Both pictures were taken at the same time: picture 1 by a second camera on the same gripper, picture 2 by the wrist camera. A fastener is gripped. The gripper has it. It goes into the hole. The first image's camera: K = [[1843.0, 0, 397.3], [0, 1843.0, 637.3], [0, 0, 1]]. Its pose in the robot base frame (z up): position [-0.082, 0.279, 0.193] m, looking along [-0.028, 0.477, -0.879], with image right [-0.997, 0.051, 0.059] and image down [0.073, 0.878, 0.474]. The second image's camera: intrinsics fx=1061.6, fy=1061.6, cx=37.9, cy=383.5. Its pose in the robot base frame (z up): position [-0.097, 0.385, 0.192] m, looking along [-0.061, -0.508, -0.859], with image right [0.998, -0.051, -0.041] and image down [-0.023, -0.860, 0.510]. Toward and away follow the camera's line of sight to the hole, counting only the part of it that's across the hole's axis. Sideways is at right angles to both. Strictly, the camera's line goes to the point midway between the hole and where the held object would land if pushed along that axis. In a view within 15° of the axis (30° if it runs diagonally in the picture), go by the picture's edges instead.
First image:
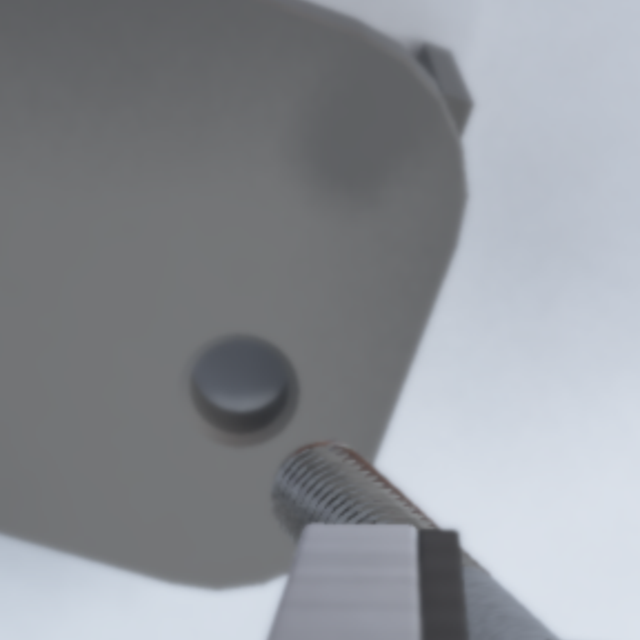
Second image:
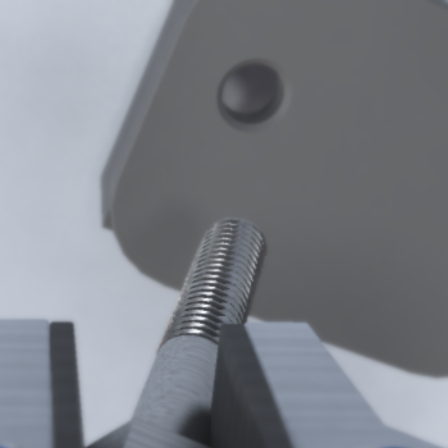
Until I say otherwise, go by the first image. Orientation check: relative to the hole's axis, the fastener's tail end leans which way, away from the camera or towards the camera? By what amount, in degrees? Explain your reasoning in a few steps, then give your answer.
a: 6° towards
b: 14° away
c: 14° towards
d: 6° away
Leading end at (321, 491)
10 mm back along its center line: (364, 535)
If it were straight, that would be at (325, 551)
The difference has a component of 13.3 px towards the camera
At about 13.52 px/mm, that's 13.3 / 13.52 = 1.0 mm
Its tail end leans asin(1.0 / 10) = 6° that way, so its leading end points away from the camera
=> a
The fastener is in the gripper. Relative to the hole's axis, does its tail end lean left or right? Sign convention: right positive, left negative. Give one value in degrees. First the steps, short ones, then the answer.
Leading end at (321, 491)
10 mm back along its center line: (364, 535)
If it were straight, that would be at (325, 551)
The difference has a component of 39.0 px right
At about 14.93 px/mm, that's 39.0 / 14.93 = 2.6 mm
Its tail end leans asin(2.6 / 10) = 15° that way, so its leading end points left
=> 15
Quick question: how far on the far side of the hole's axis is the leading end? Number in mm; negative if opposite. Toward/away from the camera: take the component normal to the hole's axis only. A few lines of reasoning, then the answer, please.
The first image: leading end at (321, 491), hole at (239, 391)
The second image: leading end at (234, 245), hole at (254, 96)
Let g be the gap along the axis, d the offset away from the first image's camera, and s the offset to the right in the first image
s ≈ 6.6 mm
In the first image it looks 6.7 mm out along the axis: 0.35 g + 0.93 d - 0.05 s = 6.7
In the second image it looks 14.7 mm out along the axis: 0.3 g - 0.81 d - 0.5 s = 14.7
Solving: g = 39.9 mm, d = -7.5 mm
=> -7.5
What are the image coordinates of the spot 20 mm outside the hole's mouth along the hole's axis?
(235, 477)
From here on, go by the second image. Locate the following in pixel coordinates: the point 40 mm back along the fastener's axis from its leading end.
(165, 445)
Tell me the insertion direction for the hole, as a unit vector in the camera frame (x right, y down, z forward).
[0.04, -0.51, 0.86]
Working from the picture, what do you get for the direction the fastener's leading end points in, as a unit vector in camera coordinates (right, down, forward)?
[0.30, -0.56, 0.77]
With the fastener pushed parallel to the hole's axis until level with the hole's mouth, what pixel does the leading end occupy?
(204, 142)
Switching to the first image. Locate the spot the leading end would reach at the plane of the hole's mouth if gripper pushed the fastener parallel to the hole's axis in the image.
(311, 314)
